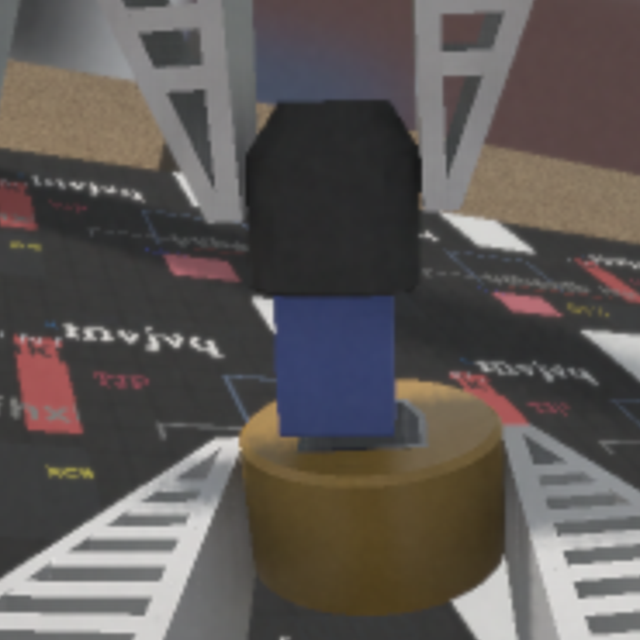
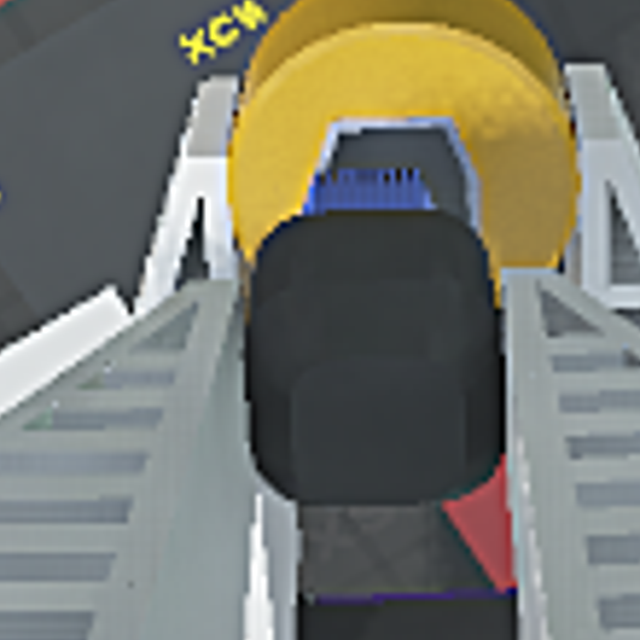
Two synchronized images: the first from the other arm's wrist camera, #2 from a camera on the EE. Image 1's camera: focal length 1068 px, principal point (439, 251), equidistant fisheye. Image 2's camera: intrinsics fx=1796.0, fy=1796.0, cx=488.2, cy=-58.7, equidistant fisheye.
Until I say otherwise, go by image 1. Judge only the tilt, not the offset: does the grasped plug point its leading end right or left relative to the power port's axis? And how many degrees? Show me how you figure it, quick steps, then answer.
Leading end at (340, 419)
30 mm back along its center line: (335, 174)
If it were straight, that would be at (323, 177)
The difference has a component of 12.0 px right
At about 8.63 px/mm, that's 12.0 / 8.63 = 1.4 mm
Its tail end leans asin(1.4 / 30) = 3° that way, so its leading end points left
Final answer: Left, 3°
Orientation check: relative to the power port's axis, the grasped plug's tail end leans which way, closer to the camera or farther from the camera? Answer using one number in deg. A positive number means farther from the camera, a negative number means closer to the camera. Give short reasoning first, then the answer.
If it were straight, the grasped plug would be seen about 68° from end-on
It's seen about 72° from end-on
Its tail end leans 72 - 68 = 4° farther from the camera, so its leading end points closer to the camera
Final answer: 4
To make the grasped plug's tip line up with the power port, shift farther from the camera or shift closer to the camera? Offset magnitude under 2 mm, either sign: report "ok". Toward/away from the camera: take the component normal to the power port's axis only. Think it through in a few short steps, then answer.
Image 1: leading end at (340, 419), power port at (363, 424)
Image 2: leading end at (368, 238), power port at (395, 198)
Let g be the gap along the axis, d the offset away from image 1's camera, and s the offset to the right in image 1
s ≈ -2.8 mm
In image 1 it looks 0.8 mm out along the axis: 0.92 g + 0.38 d = 0.8
In image 2 it looks 3.8 mm out along the axis: 0.43 g - 0.9 d - 0.12 s = 3.8
Solving: g = 2.1 mm, d = -2.9 mm
Final answer: Farther
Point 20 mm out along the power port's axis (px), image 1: (353, 270)
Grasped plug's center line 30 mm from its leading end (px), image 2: (375, 382)
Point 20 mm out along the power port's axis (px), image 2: (394, 300)
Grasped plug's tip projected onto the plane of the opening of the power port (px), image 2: (369, 229)
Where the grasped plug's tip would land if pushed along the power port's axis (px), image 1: (341, 434)
